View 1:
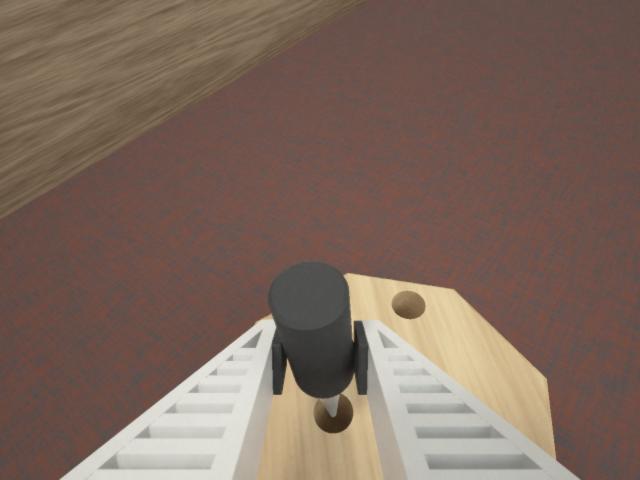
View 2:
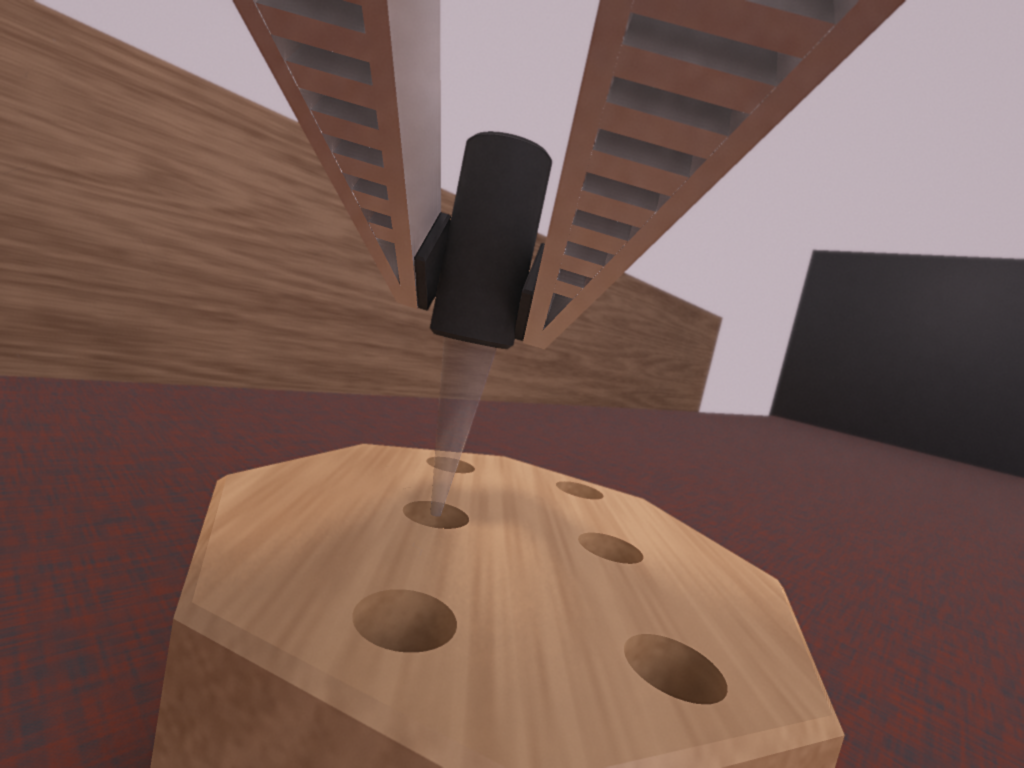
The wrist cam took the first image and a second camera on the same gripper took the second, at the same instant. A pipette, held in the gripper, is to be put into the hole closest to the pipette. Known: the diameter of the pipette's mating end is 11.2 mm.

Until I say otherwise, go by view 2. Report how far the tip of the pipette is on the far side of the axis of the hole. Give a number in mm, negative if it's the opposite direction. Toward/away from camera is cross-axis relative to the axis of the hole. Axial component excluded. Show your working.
View 2: tip at [435, 514], hole at [436, 514]
View 1: tip at [333, 413], hole at [333, 412]
Let g be the gap along the axis, d the offset away from view 2's camera, and s the offset to the right in view 2
s ≈ -0.2 mm
In view 2 it looks -0.1 mm out along the axis: 0.93 g + 0.37 d = -0.1
In view 1 it looks -0.5 mm out along the axis: 0.32 g + 0.95 d - 0.02 s = -0.5
Solving: g = 0.1 mm, d = -0.6 mm
Answer: -0.6

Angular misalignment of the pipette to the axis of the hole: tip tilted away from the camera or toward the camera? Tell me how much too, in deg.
0°
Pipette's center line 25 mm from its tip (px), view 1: [327, 386]
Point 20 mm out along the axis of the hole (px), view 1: [328, 390]
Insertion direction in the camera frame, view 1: [0.10, 0.67, 0.74]
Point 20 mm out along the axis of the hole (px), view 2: [454, 423]
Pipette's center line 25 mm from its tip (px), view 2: [458, 400]
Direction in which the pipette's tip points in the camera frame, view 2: [-0.21, 0.97, 0.10]
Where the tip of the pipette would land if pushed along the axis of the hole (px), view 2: [435, 514]
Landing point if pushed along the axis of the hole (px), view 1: [333, 413]
